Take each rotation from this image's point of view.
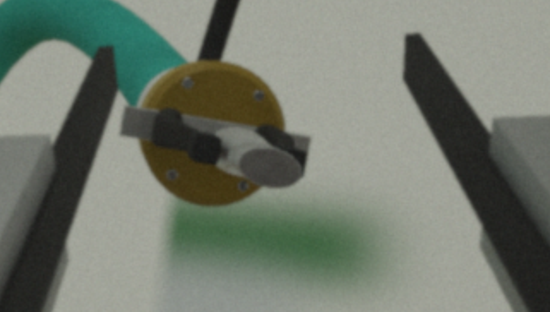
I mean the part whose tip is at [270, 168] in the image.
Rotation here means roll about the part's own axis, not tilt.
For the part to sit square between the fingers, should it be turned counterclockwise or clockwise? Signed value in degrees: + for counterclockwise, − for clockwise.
+4.9
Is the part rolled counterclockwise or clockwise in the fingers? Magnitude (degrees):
Clockwise, 4.9 deg
